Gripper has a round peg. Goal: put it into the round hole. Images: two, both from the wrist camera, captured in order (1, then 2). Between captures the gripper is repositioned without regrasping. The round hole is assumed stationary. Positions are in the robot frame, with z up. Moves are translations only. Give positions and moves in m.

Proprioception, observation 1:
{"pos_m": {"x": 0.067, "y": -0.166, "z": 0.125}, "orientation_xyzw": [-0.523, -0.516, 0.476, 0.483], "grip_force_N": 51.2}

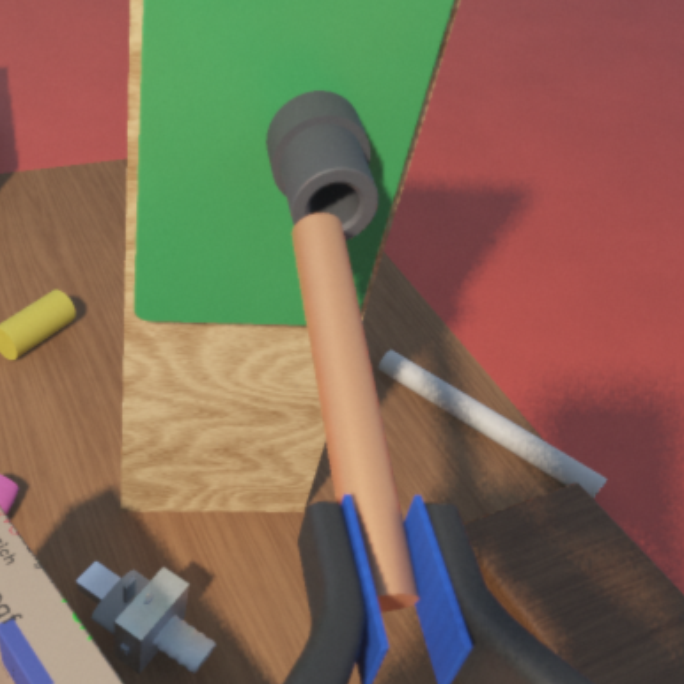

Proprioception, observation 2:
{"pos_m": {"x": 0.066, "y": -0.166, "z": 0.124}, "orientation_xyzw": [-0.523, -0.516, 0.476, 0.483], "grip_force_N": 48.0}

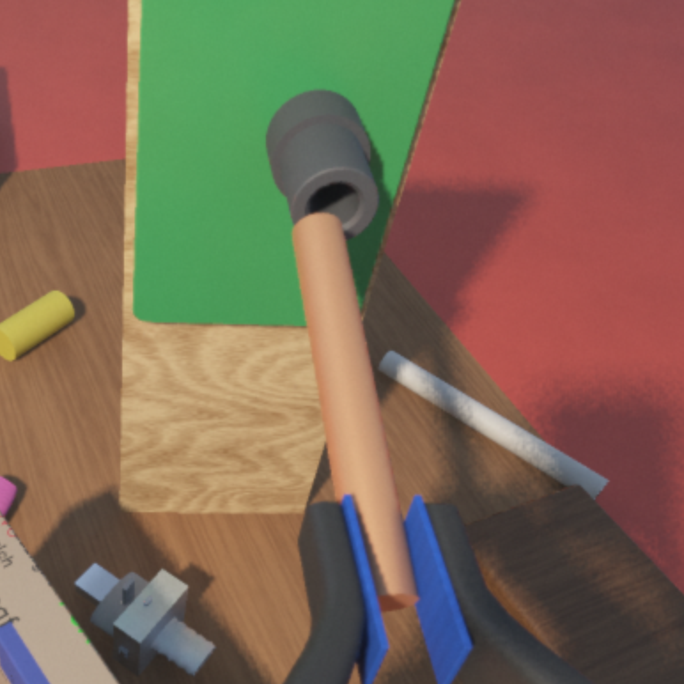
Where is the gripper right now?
{"x": 0.066, "y": -0.166, "z": 0.124}

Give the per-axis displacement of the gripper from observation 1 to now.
{"x": -0.001, "y": 0.000, "z": -0.001}
